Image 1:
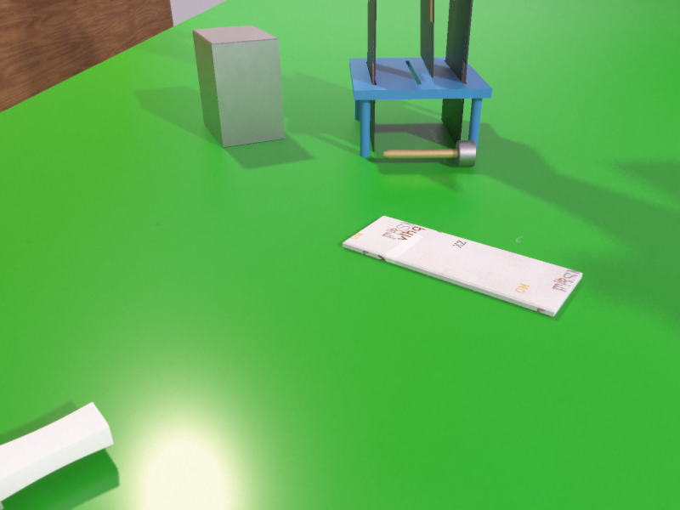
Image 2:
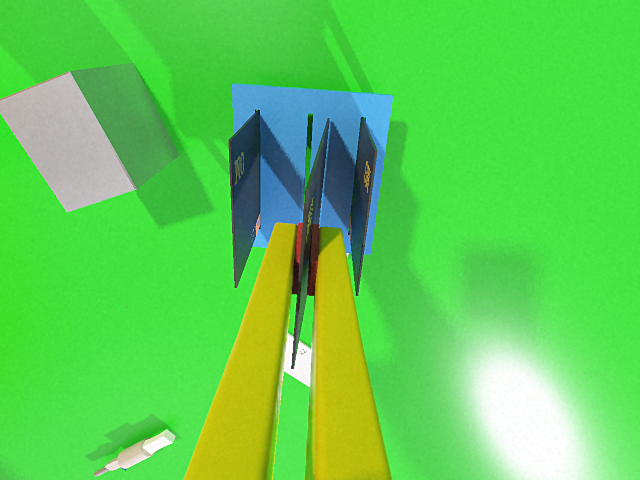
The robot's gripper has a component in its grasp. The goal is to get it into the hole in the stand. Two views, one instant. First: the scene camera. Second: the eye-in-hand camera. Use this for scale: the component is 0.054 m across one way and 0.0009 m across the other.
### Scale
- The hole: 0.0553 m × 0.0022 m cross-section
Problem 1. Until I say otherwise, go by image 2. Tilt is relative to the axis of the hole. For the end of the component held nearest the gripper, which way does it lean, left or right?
left

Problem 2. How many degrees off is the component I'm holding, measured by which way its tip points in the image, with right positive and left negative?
3.0°
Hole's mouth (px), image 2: [307, 176]
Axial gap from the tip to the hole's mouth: 3.0 mm

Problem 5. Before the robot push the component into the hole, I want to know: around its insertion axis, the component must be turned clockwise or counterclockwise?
Counterclockwise
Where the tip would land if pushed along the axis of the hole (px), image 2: [322, 178]
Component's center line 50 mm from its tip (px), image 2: [312, 229]
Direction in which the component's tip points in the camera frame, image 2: [0.07, -0.46, 0.89]
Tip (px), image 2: [322, 180]

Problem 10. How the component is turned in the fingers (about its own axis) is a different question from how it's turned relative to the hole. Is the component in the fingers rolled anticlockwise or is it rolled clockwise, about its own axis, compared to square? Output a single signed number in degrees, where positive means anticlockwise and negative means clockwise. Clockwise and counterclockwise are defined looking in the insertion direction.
0.0

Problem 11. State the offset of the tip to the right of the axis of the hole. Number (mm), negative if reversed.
+7.0

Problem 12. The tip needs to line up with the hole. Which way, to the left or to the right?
Left
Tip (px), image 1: [426, 65]
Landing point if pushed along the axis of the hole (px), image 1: [426, 71]
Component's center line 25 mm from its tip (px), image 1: [426, 15]
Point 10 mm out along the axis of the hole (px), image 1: [413, 52]
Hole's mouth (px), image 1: [412, 71]
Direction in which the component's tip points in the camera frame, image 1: [0.06, 0.87, 0.50]
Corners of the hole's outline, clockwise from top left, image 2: [307, 113], [313, 114], [306, 231], [302, 231]
